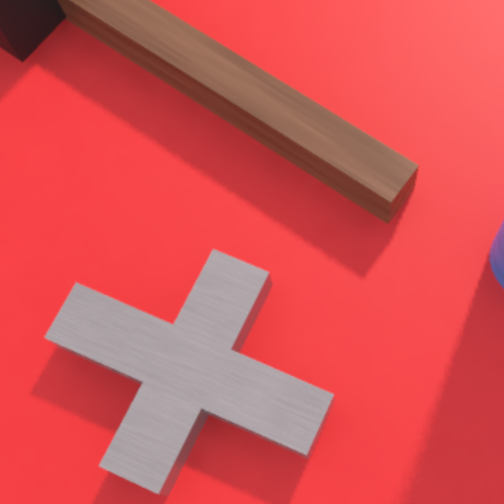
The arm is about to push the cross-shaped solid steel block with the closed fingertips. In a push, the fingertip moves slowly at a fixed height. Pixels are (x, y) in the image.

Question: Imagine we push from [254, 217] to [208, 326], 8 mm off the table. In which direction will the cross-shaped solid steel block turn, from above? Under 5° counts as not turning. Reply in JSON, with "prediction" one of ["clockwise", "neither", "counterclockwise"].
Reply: {"prediction": "neither"}
